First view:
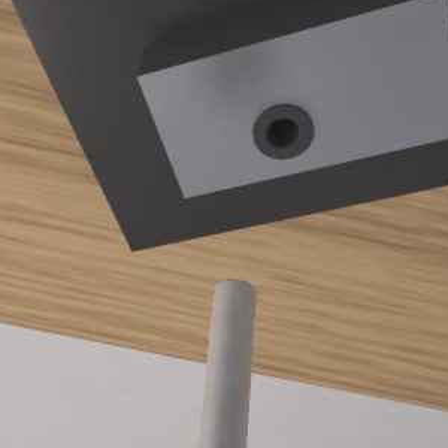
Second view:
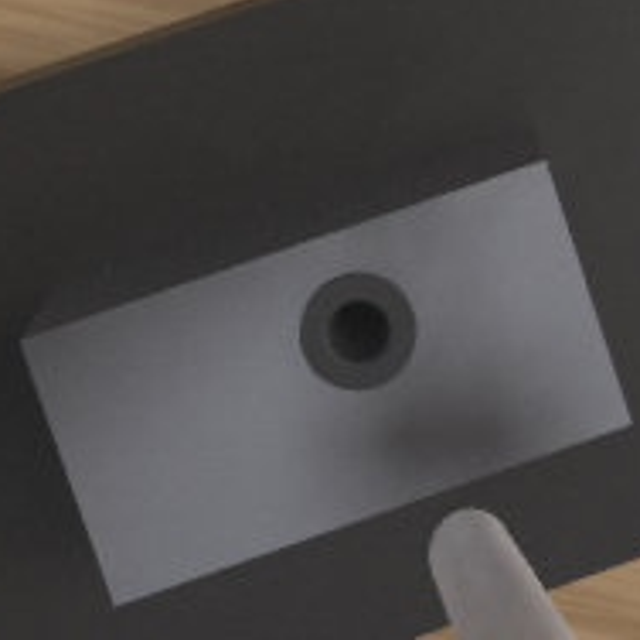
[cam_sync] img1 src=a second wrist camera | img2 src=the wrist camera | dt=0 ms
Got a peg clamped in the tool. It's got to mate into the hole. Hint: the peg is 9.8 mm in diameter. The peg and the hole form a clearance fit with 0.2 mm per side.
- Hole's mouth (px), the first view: (283, 133)
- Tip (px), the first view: (235, 288)
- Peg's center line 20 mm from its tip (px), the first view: (228, 369)
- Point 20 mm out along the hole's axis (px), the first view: (287, 168)
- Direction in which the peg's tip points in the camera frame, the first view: [0.12, -0.82, 0.56]
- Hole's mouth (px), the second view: (358, 333)
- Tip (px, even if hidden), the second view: (469, 552)
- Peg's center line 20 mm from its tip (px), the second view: (489, 592)
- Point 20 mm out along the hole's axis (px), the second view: (354, 386)
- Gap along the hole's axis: 69.5 mm
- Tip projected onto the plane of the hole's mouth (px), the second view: (450, 323)
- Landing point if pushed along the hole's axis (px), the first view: (234, 135)
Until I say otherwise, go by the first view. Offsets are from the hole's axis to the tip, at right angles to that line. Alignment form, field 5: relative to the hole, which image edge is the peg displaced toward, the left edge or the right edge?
Left edge
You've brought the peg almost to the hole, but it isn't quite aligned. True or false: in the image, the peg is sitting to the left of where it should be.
True
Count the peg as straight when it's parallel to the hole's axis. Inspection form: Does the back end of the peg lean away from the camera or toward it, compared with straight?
The back end leans 18° away from the camera.
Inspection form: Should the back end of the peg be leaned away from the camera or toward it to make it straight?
The back end should be leaned 18° toward the camera.
